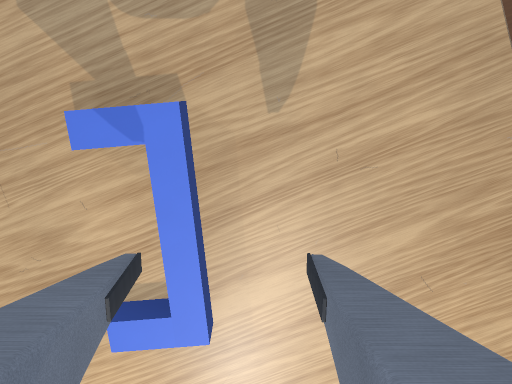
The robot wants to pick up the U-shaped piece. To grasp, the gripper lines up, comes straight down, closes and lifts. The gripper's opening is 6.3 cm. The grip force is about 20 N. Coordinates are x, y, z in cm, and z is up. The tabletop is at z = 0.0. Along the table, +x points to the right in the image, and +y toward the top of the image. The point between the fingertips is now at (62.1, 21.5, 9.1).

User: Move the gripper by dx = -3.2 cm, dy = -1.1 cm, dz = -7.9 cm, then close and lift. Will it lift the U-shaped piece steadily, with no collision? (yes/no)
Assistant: yes
